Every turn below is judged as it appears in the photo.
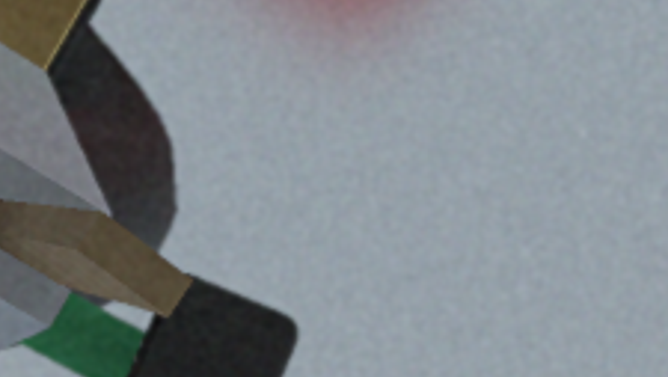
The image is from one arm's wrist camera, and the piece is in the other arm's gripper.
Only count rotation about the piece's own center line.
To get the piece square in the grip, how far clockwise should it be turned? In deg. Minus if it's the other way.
-5.3
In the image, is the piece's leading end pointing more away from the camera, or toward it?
toward
